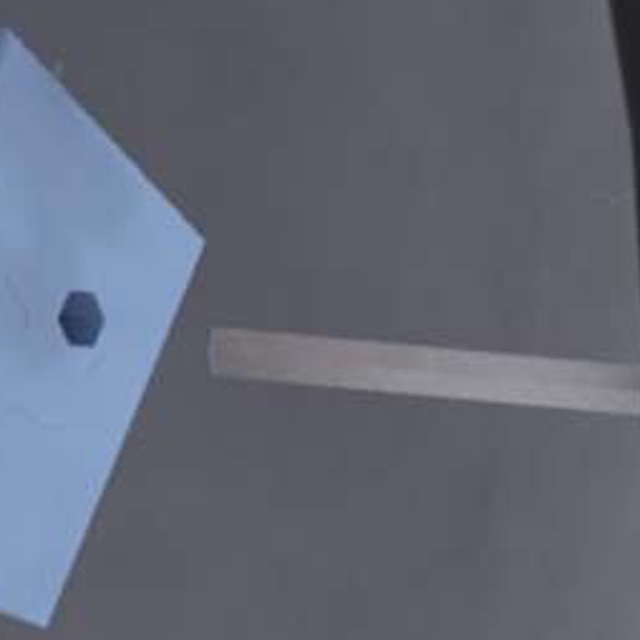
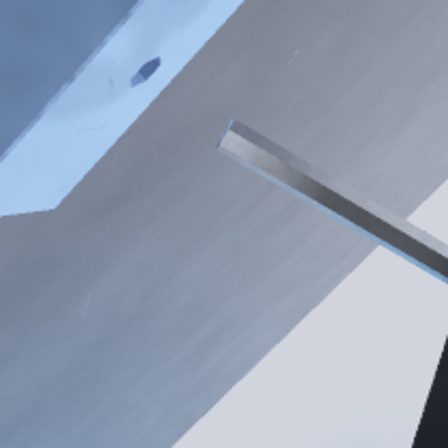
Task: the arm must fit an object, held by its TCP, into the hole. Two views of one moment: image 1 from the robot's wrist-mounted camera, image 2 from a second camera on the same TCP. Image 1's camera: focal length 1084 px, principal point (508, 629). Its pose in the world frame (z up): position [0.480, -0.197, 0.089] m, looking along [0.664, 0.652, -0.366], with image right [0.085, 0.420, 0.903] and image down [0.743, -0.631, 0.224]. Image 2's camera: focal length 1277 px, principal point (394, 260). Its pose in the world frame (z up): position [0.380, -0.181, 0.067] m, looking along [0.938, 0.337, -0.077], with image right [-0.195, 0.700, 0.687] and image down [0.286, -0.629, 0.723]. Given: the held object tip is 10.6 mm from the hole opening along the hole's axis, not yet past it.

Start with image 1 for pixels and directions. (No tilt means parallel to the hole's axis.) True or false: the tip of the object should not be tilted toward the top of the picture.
False
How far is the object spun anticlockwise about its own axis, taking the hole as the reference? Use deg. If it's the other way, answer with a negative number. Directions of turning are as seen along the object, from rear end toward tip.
-2
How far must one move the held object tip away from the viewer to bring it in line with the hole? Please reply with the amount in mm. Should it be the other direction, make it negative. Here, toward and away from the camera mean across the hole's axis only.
-3.6
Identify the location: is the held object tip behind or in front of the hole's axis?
behind
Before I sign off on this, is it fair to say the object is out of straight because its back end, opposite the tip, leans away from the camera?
Yes
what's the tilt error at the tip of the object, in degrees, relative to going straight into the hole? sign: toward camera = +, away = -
+22°
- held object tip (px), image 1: (215, 351)
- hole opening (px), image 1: (82, 319)
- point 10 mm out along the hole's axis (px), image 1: (180, 335)
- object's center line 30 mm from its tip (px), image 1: (589, 385)
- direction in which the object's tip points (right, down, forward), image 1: [-1.00, -0.10, 0.02]
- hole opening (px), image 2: (145, 72)
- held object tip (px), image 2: (223, 133)
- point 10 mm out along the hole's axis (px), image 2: (204, 134)
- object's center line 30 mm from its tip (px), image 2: (440, 260)
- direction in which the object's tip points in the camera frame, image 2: [-0.85, -0.49, -0.18]
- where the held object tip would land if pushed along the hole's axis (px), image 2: (162, 68)
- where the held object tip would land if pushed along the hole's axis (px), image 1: (113, 334)
